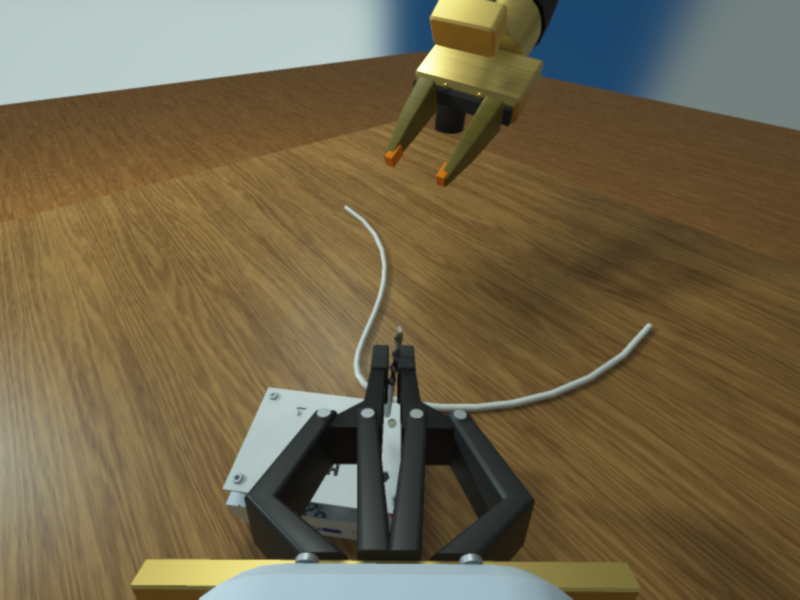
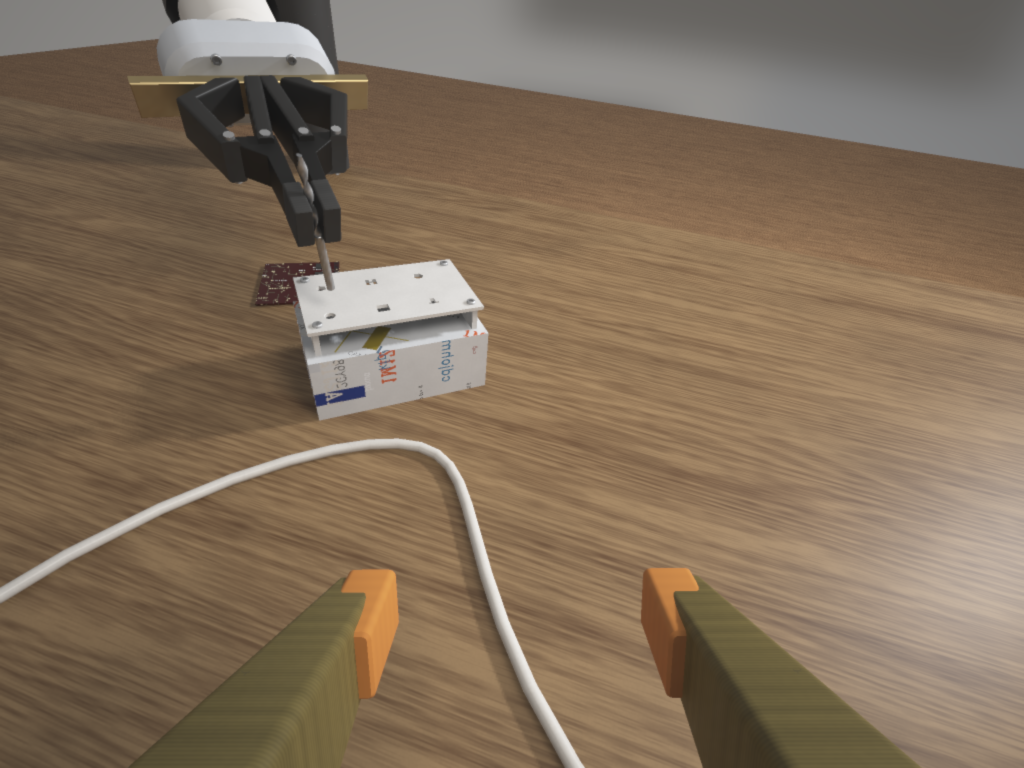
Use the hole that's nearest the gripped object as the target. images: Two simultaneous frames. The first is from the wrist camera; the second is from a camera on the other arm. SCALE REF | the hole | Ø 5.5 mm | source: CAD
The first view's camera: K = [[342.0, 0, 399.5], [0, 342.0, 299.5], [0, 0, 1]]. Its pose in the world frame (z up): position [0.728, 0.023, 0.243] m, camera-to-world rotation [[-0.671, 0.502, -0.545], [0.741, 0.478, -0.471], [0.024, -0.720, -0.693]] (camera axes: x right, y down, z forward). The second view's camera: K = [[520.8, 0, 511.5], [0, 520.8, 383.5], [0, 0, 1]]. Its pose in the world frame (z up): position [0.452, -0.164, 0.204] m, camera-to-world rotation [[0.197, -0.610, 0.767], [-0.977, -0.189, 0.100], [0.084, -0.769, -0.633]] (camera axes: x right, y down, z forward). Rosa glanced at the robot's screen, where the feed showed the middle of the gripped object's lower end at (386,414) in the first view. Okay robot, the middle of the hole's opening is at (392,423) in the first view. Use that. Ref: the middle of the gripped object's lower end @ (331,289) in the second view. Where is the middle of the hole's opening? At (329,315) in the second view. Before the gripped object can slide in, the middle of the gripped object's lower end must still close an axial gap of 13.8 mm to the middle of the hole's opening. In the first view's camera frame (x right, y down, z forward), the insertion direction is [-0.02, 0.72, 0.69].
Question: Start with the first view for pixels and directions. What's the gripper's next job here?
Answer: Swing the gripped object's tail end 4.9 deg left and 3.9 deg to the near side, pivoting on its lower end. Move the gripped object 3.1 mm right and 1.9 mm to the far side. Then slide it straight in.
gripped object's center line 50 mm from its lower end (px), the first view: (395,354)
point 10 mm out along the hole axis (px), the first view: (392,414)
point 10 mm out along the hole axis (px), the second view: (327,298)
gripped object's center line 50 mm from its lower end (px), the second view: (308,192)
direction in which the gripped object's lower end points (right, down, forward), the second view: [-0.05, 0.70, 0.71]
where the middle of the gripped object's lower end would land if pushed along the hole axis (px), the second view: (334,312)
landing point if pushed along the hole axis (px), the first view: (386,426)
